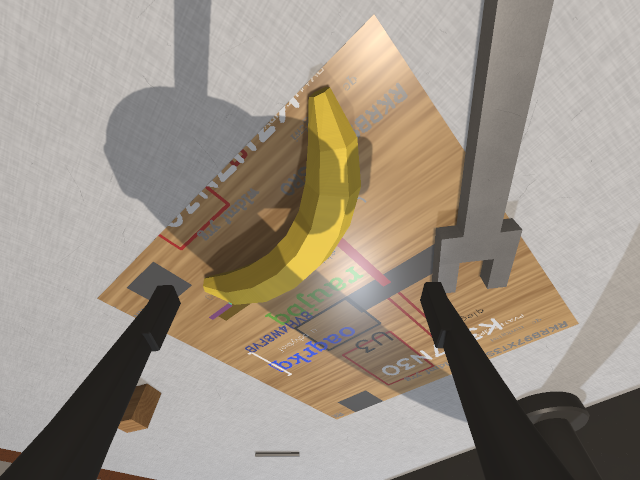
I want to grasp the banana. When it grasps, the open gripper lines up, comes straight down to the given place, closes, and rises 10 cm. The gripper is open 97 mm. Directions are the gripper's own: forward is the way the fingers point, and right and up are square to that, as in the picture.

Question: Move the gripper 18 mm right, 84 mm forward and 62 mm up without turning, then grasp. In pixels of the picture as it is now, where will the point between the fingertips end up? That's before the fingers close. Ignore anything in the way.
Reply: [337, 76]

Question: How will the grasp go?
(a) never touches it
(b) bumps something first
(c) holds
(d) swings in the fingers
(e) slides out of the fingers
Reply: a

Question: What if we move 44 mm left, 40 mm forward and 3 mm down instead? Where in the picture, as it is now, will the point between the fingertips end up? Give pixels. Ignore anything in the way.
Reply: [216, 238]

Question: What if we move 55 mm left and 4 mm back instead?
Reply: [156, 302]

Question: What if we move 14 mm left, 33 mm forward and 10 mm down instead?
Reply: [275, 257]
